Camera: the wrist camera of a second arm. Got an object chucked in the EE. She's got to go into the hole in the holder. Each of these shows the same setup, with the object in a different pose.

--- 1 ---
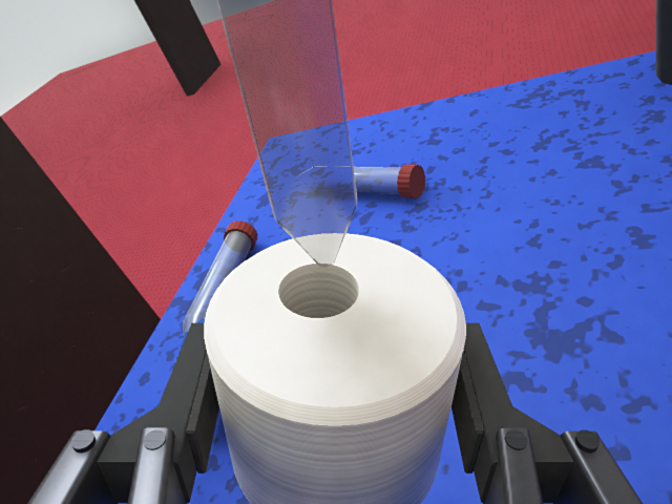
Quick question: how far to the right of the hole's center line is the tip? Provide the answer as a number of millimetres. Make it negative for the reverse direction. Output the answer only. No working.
1.9
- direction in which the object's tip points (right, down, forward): [0.13, 0.74, 0.66]

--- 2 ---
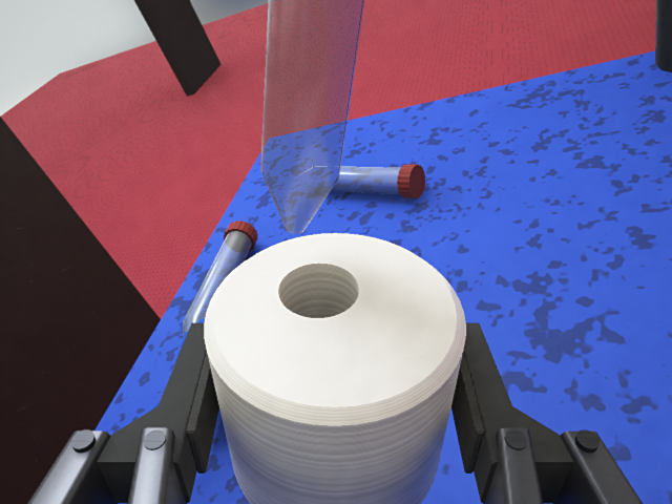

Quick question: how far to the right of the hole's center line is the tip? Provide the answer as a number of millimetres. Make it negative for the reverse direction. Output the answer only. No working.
-5.2
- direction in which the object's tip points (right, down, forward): [-0.12, 0.81, 0.58]
